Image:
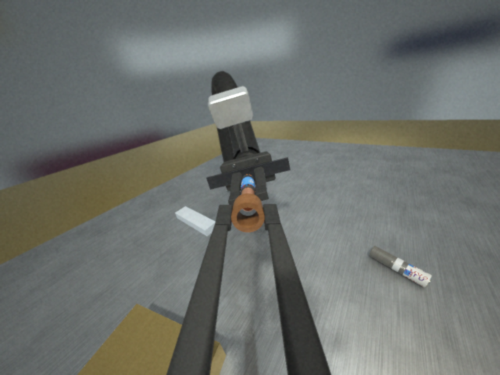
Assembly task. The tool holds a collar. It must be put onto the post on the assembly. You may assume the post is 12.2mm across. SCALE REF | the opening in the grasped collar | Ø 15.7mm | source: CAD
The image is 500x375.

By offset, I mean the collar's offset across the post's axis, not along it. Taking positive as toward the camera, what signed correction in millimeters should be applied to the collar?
+1 mm
